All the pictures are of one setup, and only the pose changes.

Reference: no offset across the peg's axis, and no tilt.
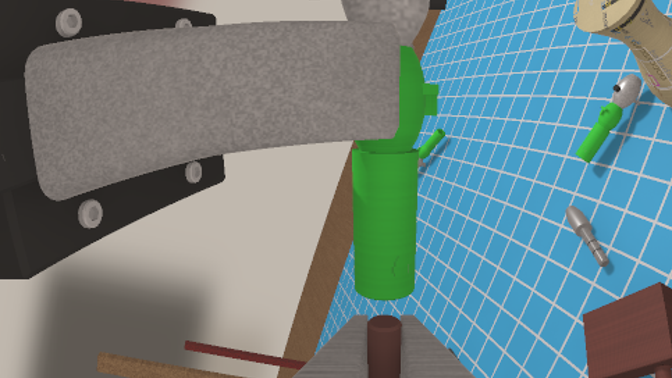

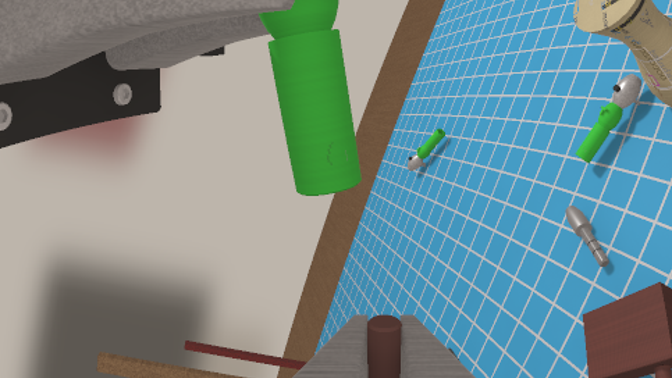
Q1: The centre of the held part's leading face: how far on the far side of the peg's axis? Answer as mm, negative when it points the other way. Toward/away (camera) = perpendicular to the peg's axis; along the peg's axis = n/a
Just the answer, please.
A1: -1.0
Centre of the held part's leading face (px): (329, 185)
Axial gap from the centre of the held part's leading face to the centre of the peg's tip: 25.5 mm

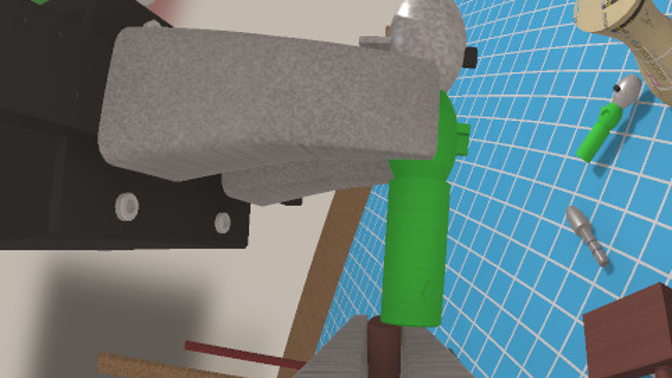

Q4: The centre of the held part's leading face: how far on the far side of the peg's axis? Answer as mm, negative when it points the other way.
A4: -4.5
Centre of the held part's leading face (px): (410, 323)
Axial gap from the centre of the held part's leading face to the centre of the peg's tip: 2.0 mm

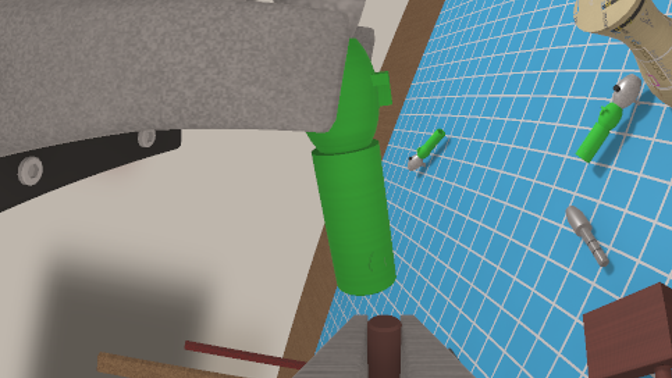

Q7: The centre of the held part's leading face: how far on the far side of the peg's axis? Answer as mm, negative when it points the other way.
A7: 0.7
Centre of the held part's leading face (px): (366, 281)
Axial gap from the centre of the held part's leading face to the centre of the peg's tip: 7.8 mm

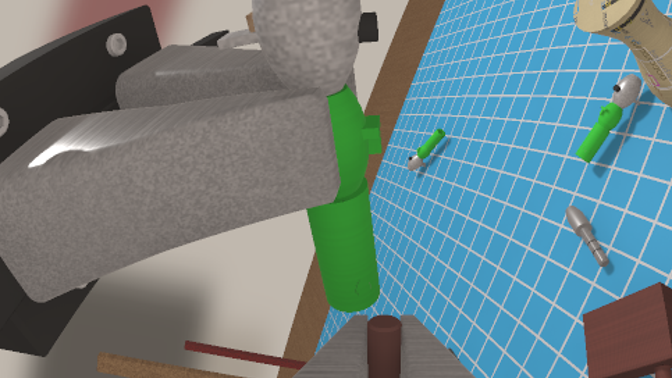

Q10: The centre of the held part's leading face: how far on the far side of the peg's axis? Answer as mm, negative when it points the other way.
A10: 7.4
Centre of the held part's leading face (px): (353, 293)
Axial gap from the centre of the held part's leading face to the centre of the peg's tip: 2.3 mm

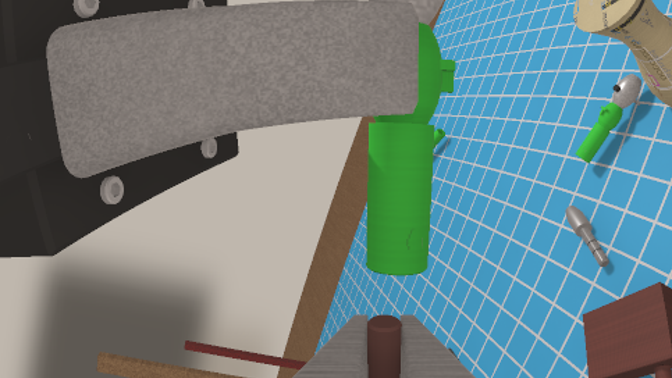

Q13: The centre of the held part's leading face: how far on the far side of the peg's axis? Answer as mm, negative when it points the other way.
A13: -0.4
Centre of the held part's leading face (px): (396, 267)
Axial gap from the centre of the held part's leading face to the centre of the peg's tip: 10.8 mm
